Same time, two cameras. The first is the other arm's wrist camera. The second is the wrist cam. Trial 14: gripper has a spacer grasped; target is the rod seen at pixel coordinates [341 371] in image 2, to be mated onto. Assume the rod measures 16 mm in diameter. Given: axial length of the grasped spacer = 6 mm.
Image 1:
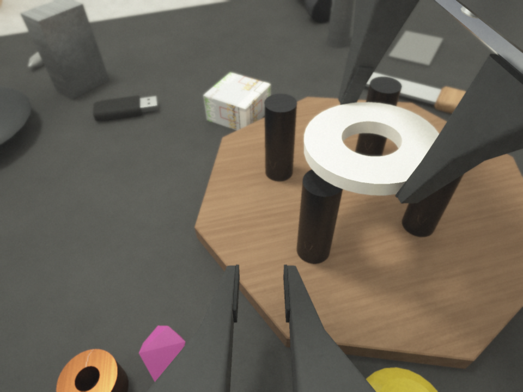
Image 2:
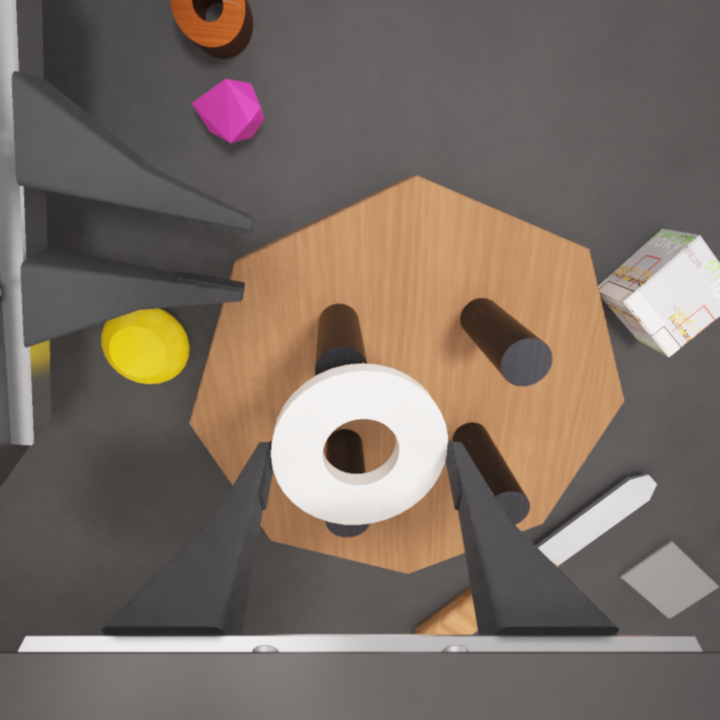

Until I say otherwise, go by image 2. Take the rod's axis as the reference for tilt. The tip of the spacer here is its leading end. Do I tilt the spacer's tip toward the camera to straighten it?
Yes.

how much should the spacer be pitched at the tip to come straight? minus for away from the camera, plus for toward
+1.6°

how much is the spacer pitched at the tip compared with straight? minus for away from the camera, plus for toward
-1.6°

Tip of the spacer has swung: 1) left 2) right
1

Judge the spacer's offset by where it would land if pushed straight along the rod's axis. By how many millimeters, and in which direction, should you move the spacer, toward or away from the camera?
20.2 mm toward the camera

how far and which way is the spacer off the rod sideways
3.5 mm right

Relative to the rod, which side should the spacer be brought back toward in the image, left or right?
Left

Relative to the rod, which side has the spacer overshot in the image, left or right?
Right
